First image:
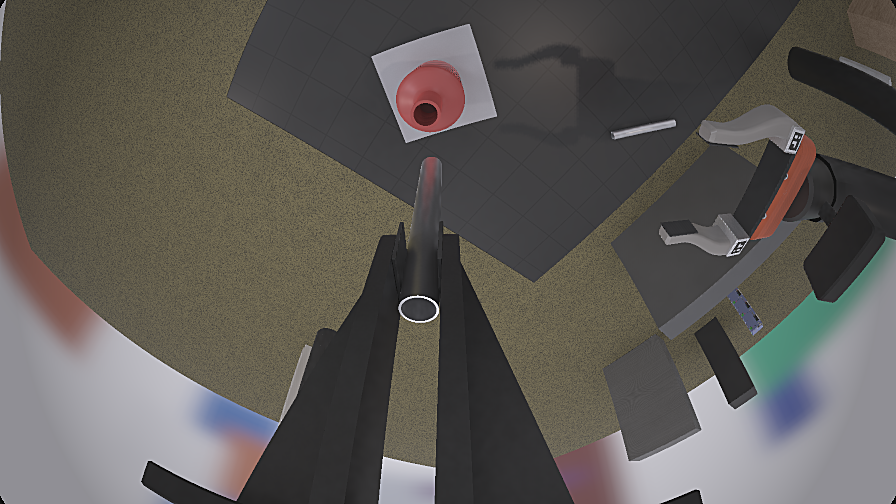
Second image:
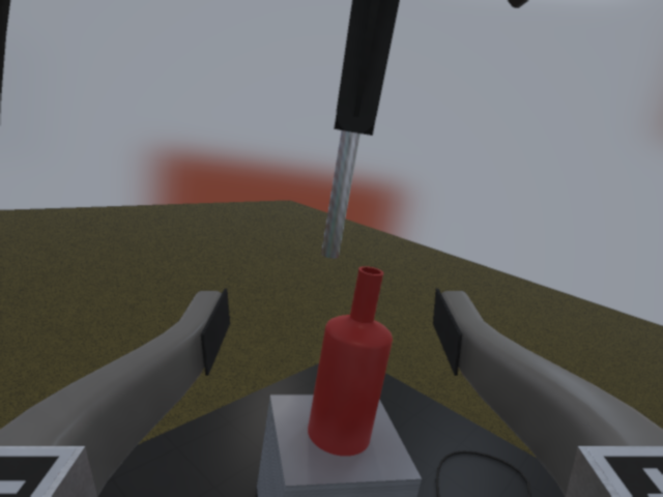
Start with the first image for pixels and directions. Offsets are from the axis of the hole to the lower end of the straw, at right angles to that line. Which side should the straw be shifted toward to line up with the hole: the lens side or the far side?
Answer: the lens side
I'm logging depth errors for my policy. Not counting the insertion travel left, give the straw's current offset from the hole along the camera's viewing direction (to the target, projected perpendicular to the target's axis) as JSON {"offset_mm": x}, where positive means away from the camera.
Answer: {"offset_mm": 25}
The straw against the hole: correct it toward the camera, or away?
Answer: toward the camera
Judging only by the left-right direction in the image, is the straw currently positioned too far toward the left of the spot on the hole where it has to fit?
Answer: No
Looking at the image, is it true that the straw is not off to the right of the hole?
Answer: No
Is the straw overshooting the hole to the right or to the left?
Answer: right
